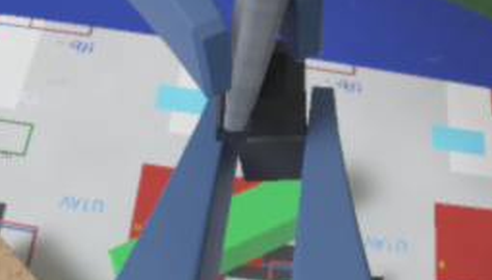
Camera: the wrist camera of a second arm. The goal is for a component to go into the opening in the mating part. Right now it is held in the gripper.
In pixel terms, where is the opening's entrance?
(268, 75)
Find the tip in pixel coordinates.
(230, 120)
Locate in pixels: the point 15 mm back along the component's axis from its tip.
(243, 62)
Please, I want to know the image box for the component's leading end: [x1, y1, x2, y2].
[215, 97, 246, 144]
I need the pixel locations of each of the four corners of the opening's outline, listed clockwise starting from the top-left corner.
(250, 53), (286, 52), (286, 98), (249, 99)
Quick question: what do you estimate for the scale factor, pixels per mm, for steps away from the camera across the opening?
5.1
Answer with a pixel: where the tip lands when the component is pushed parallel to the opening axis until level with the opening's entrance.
(231, 125)
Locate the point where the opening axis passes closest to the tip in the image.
(267, 70)
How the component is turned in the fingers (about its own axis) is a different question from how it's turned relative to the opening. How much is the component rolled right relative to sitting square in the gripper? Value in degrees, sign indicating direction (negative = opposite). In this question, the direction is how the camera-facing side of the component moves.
-24
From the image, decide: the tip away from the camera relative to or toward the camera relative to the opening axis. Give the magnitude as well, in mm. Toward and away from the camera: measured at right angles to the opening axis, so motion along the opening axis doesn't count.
Toward, 8.2 mm
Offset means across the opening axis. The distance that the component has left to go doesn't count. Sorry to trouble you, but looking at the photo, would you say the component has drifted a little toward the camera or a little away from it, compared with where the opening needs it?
toward
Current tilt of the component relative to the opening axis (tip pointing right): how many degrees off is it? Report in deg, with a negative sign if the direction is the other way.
-12
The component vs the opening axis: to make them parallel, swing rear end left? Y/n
Yes
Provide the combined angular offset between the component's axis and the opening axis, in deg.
12 degrees
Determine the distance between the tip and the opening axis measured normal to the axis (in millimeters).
10.6 mm
